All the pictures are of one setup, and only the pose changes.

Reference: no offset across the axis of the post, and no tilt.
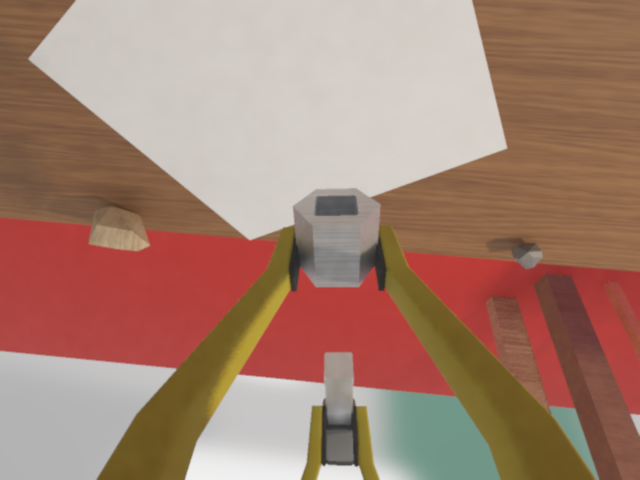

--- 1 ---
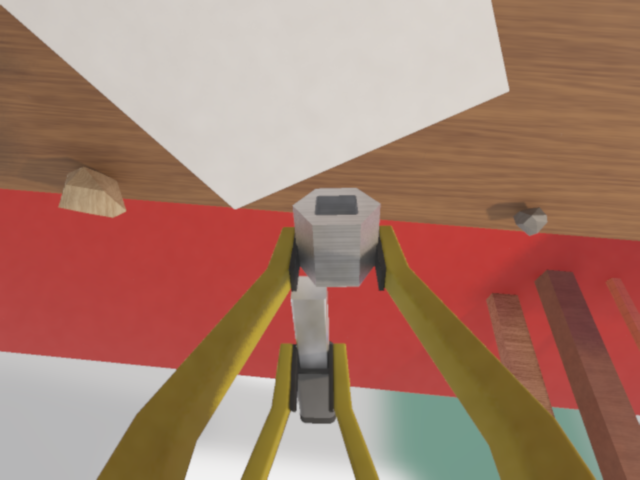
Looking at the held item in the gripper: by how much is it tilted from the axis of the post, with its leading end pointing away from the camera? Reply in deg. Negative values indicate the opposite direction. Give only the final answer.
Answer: 0.0
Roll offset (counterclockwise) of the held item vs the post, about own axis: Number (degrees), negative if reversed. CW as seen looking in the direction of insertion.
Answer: 0.0
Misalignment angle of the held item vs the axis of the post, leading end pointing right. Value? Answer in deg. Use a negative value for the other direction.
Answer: 0.0
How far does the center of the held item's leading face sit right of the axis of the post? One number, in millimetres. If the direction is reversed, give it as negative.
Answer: 10
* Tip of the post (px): (309, 287)

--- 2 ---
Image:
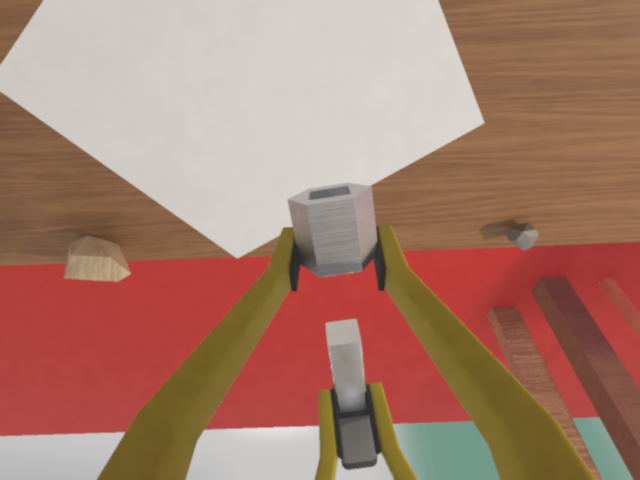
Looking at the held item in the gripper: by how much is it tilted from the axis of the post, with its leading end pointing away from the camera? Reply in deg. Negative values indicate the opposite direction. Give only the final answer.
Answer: -8.1
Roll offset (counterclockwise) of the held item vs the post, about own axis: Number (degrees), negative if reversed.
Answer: -2.1
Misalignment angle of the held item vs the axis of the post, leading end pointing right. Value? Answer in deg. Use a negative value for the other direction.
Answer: 1.5
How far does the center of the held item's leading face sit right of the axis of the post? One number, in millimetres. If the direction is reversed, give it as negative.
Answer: 2
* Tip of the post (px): (342, 331)

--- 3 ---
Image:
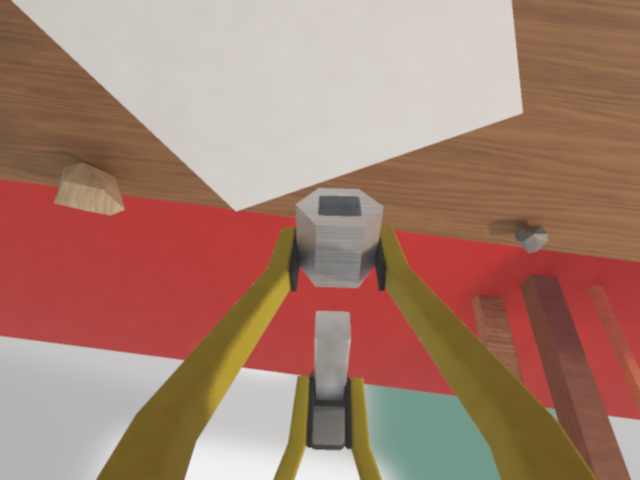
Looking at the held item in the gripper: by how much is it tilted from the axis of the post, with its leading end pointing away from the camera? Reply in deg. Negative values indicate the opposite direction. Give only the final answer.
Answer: -0.5
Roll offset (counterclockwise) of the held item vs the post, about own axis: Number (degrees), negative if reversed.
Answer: 0.0
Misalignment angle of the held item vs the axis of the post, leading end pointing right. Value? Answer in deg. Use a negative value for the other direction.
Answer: 0.1
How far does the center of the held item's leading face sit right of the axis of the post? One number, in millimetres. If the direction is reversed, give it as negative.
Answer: 0
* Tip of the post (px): (332, 324)

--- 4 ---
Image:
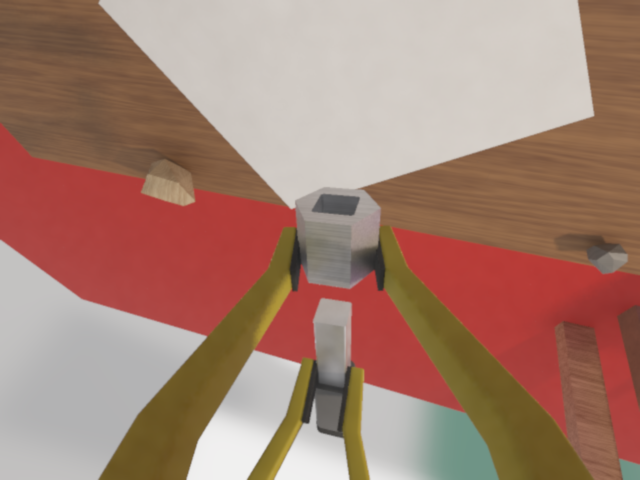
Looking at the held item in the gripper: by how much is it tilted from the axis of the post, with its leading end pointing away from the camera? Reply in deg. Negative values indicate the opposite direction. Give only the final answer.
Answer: -1.1
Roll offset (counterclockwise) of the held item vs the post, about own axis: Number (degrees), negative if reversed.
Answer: -0.4
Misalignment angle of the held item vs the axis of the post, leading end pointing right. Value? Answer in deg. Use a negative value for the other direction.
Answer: -0.5
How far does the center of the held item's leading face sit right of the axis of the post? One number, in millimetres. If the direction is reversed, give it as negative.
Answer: 2
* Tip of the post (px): (332, 311)

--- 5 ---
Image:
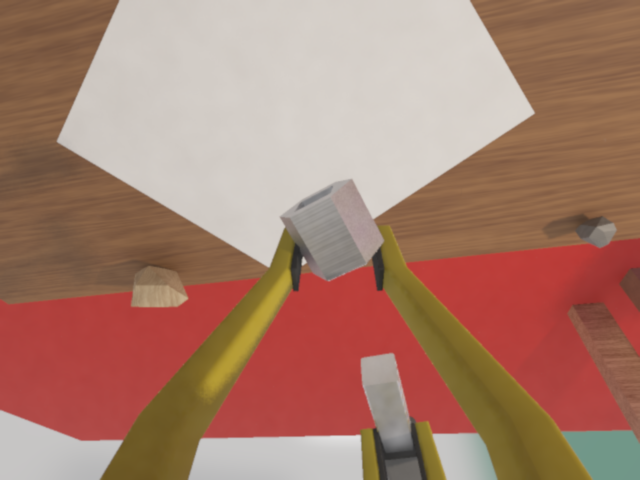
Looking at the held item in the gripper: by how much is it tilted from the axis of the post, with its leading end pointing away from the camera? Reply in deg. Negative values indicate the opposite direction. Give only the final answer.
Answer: -9.1
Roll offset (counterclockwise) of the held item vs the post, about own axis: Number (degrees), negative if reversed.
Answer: 0.0
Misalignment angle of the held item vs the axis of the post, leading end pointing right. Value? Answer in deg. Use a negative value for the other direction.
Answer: 12.8
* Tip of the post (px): (378, 368)

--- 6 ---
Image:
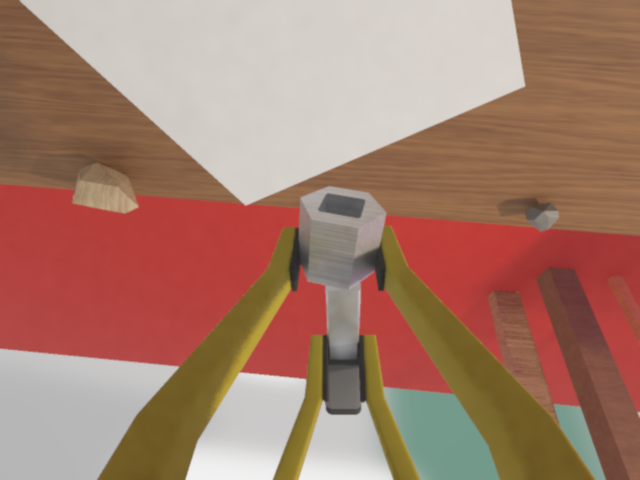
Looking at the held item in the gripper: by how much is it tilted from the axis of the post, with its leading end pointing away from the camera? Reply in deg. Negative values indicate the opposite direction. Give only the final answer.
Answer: -0.4
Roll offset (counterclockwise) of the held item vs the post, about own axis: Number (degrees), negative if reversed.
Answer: -11.8
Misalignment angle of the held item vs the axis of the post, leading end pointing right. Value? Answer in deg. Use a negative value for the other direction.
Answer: -6.2
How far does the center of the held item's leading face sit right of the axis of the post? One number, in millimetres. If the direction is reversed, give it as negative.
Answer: -3
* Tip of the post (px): (342, 278)

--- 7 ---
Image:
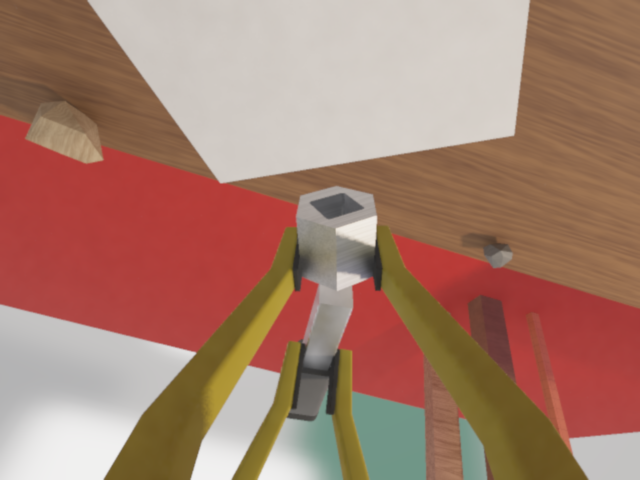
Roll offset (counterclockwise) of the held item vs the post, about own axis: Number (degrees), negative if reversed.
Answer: 29.4
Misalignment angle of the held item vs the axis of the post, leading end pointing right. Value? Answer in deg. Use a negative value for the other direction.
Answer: 13.9
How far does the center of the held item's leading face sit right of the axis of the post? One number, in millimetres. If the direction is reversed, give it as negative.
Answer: -3
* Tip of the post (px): (336, 293)
